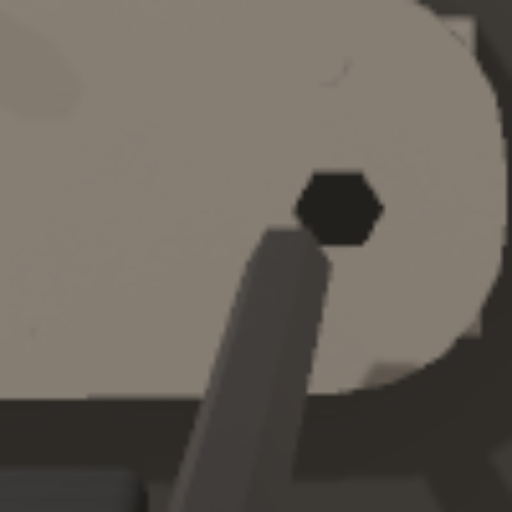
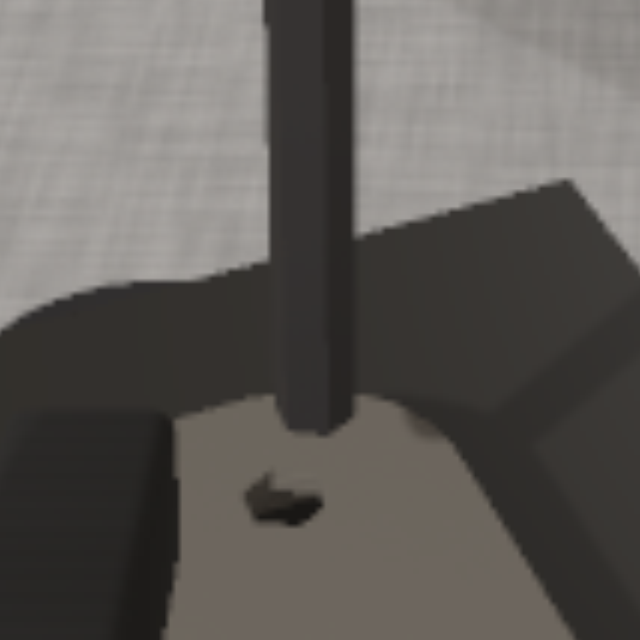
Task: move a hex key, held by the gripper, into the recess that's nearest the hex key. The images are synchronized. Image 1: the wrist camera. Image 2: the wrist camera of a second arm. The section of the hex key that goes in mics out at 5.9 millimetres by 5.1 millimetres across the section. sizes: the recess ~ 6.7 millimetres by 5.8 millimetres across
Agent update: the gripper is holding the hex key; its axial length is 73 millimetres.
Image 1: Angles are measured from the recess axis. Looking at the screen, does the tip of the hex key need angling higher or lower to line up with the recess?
Lower
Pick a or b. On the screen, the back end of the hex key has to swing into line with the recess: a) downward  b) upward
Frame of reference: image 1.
b
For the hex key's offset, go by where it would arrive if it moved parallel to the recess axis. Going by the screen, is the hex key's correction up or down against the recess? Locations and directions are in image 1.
The correction is up on the screen.
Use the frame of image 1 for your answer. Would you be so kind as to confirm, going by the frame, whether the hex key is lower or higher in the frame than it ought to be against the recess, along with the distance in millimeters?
Lower, 2.0 mm
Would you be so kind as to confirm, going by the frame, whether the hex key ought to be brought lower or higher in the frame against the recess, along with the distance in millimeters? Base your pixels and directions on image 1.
Higher, 2.0 mm
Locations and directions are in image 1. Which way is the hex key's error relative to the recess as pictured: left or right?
Left
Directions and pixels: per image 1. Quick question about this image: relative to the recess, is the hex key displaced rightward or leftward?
It's displaced leftward.
